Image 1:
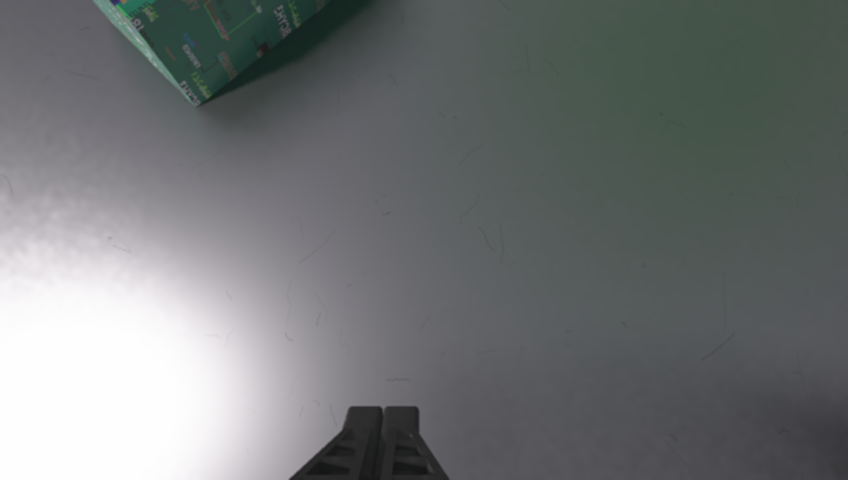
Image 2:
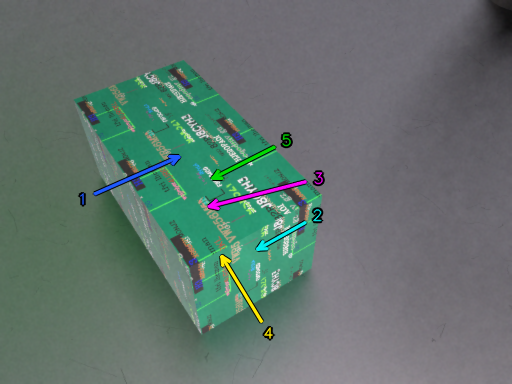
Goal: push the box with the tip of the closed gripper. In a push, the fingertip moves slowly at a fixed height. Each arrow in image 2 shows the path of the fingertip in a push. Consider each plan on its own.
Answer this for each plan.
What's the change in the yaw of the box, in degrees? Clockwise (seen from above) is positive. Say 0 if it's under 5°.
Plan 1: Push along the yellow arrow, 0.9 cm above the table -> 0
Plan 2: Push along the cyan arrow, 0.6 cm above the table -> 16
